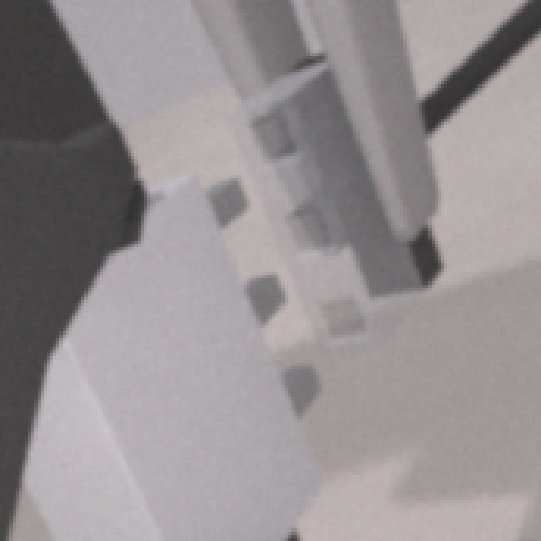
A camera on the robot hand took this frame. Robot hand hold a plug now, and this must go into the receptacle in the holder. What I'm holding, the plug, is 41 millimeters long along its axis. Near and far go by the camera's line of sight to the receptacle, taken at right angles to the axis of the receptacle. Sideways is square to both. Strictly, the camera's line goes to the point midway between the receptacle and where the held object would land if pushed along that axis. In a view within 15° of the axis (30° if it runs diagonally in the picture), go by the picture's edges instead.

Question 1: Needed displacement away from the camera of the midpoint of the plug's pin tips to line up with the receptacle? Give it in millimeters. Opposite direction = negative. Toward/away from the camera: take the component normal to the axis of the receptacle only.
-2.7

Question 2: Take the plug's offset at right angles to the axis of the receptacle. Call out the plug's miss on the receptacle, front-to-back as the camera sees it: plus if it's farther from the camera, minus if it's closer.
+2.7 mm

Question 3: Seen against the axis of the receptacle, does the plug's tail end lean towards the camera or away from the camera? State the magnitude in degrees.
Towards, 2 degrees

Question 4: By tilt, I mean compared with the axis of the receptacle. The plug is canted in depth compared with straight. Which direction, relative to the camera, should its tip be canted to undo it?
Toward the camera

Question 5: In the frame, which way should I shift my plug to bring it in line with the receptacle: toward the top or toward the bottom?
top

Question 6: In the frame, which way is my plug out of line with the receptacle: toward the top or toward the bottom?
bottom

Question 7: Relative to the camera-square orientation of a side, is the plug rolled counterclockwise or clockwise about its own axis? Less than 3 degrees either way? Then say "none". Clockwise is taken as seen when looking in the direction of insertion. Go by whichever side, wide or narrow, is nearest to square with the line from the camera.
Clockwise

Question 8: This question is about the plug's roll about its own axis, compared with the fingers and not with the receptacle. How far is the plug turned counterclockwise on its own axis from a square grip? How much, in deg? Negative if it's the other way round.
0
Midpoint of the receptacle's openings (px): [306, 234]
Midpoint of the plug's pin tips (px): [269, 289]
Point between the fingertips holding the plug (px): [170, 380]
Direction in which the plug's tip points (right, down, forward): [0.48, -0.51, 0.72]
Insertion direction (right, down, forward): [0.50, -0.52, 0.69]
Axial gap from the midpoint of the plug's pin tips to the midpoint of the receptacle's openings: 9.2 mm
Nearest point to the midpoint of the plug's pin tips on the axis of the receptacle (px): [272, 267]
